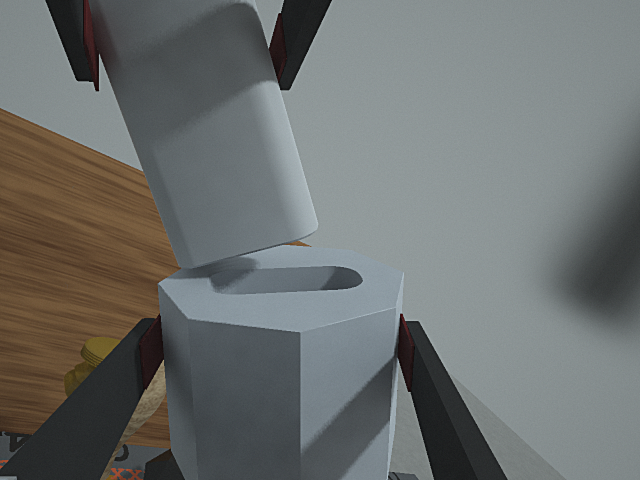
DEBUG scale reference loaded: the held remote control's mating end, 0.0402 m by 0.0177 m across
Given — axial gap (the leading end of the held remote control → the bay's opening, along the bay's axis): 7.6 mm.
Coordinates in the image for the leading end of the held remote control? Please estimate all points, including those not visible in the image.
(249,245)
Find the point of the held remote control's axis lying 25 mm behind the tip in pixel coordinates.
(221,159)
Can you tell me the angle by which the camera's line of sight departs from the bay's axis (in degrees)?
70
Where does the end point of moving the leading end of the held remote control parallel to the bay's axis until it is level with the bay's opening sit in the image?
(250,271)
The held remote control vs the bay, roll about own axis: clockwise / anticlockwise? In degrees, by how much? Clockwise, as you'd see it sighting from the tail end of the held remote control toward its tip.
10° clockwise
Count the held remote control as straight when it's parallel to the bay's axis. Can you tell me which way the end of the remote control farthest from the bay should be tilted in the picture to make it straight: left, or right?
Right
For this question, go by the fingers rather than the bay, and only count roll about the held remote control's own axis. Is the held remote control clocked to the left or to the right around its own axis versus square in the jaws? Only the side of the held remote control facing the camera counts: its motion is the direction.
left
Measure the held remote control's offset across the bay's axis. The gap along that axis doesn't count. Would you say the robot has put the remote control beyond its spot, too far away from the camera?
Yes
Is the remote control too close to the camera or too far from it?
Too far
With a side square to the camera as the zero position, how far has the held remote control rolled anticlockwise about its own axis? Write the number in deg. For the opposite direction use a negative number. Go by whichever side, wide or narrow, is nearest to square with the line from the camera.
-13
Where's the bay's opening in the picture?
(285,279)
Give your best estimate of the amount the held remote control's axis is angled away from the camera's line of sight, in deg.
76
